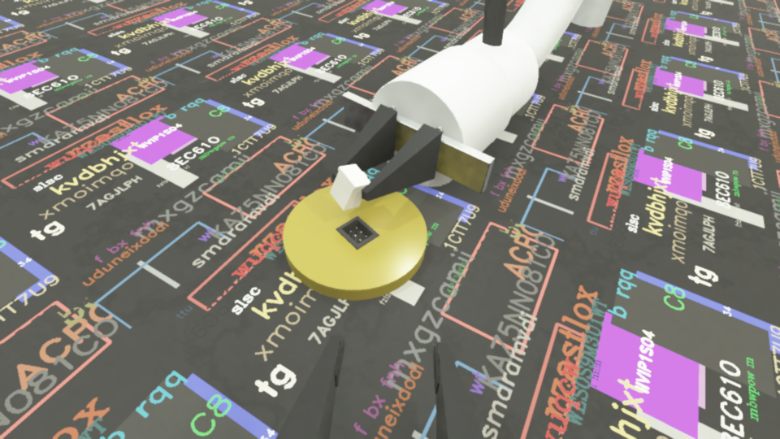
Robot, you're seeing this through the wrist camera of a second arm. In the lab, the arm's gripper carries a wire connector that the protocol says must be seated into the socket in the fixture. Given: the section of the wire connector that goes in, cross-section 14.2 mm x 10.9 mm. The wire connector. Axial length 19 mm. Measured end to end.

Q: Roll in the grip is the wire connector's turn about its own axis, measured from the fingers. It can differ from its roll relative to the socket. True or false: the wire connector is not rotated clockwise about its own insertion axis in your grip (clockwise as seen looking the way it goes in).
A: False
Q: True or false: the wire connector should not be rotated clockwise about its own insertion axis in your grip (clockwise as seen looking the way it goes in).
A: True
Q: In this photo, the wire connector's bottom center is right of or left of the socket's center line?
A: Left
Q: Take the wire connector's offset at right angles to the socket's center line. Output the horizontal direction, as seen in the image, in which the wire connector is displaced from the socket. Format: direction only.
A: left
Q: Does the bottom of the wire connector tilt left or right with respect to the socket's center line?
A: Left
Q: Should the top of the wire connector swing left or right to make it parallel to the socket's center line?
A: Left
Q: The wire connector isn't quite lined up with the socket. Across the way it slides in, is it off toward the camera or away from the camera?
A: away
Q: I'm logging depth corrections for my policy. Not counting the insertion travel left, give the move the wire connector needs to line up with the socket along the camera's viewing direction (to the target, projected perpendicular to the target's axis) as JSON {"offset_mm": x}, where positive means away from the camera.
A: {"offset_mm": -11.4}
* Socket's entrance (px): (357, 231)
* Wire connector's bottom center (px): (344, 199)
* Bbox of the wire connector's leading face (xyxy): [329, 189, 358, 210]
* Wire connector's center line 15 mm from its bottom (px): (353, 180)
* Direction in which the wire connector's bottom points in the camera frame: [-0.39, 0.67, 0.63]
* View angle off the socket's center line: 42 degrees
